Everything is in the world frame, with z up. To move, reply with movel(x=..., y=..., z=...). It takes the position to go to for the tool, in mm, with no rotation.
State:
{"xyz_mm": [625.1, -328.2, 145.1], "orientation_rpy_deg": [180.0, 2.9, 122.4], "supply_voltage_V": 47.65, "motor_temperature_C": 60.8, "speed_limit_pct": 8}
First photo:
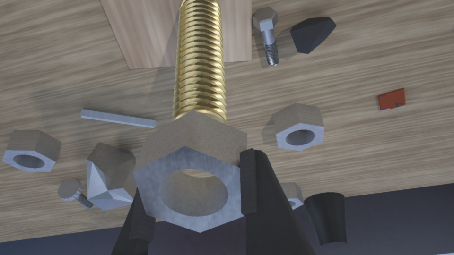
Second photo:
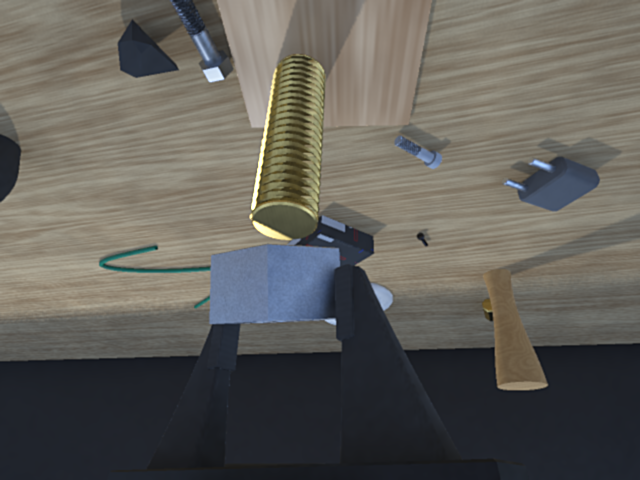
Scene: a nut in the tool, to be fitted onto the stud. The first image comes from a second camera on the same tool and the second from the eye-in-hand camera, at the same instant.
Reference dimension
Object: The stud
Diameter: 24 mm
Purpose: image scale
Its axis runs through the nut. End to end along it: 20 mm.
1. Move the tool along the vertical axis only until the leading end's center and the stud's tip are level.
movel(x=625.1, y=-328.2, z=131.6)
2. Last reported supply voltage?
47.65 V
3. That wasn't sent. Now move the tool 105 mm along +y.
movel(x=625.1, y=-223.2, z=145.1)
